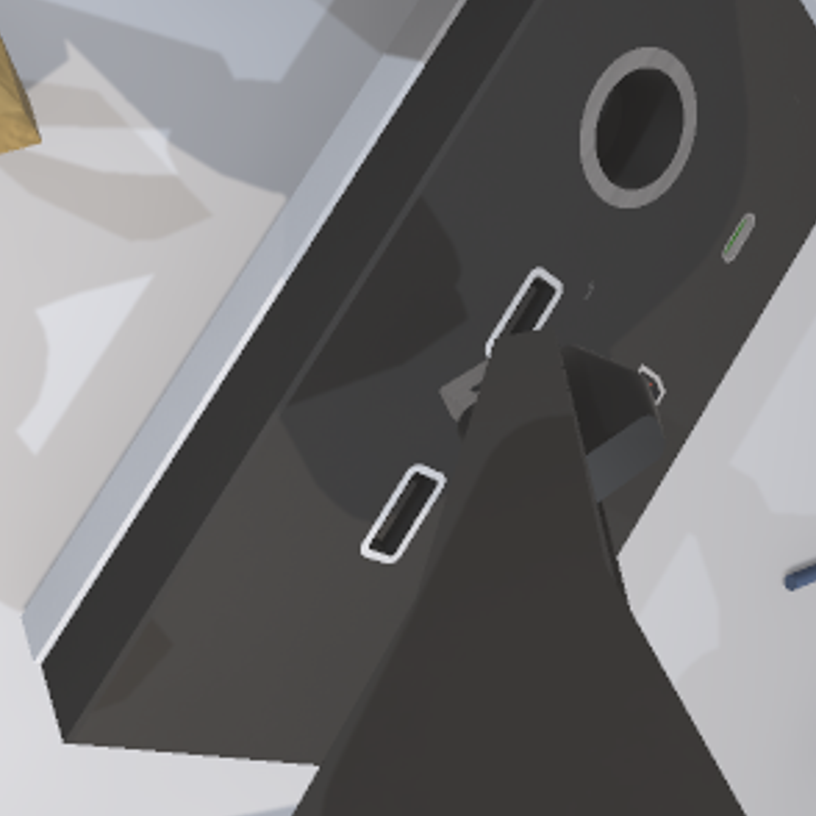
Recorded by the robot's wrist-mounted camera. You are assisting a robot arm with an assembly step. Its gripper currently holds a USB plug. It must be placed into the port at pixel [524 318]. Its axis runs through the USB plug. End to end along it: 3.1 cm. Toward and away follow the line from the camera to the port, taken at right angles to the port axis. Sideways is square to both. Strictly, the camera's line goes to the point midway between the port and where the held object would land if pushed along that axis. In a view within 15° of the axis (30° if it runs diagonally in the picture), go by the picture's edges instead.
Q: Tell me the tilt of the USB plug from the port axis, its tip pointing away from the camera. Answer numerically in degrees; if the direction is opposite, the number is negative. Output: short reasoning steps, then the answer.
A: If it were straight, the USB plug would be seen about 42° from end-on
It's seen about 30° from end-on
Its tail end leans 42 - 30 = 12° nearer to the camera, so its tip points further from the camera
So: 12
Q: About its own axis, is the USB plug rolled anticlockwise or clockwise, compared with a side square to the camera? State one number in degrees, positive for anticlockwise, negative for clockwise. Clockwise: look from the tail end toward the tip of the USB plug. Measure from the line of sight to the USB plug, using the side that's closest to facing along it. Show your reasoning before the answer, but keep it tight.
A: Across its tip, its midline runs from [444, 403] to [521, 355]
Square to the camera, that would run from [459, 419] to [507, 339]
So it's rolled about 31° clockwise
So: -31
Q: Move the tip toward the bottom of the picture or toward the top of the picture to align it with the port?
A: Up
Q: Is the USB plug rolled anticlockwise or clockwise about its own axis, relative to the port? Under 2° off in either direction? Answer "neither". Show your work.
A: Across its tip, its midline runs from [444, 403] to [521, 355]
Matched to the port, that would run from [459, 419] to [507, 339]
So it's rolled about 31° clockwise
So: Clockwise
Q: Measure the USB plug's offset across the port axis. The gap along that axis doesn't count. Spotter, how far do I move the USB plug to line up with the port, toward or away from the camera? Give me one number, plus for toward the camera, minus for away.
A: -9.8 mm
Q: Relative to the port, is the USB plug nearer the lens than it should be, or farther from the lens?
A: Nearer
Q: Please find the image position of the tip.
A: [483, 379]
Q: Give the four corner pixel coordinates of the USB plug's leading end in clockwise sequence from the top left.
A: [437, 388], [515, 341], [527, 369], [451, 417]
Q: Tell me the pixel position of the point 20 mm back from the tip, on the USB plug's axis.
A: [563, 427]
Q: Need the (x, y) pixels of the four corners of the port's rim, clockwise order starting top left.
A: [536, 273], [557, 289], [512, 363], [489, 349]
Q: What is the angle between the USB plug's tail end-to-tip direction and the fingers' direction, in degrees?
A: 35°
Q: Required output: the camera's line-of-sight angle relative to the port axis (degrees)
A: 43°
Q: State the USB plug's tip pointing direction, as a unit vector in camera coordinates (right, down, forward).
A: [-0.48, -0.19, 0.86]
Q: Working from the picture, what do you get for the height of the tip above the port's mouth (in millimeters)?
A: 9.9 mm
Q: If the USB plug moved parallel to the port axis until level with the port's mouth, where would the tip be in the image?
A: [443, 352]
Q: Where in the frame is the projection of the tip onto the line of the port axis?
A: [567, 342]
